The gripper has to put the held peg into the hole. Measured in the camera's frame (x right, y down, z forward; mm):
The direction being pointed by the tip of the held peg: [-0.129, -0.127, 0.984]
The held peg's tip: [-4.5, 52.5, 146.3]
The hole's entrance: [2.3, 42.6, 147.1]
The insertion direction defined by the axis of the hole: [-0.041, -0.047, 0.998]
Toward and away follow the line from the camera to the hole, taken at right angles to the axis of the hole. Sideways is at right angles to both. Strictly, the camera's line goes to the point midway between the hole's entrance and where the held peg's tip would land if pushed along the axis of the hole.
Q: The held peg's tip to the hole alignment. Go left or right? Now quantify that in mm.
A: 7.7 mm right

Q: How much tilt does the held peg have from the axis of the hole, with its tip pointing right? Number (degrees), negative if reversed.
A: -4.6

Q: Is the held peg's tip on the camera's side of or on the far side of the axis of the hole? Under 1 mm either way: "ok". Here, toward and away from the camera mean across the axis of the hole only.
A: far side

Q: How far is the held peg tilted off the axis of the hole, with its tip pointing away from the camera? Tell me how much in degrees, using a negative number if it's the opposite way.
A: -5.1
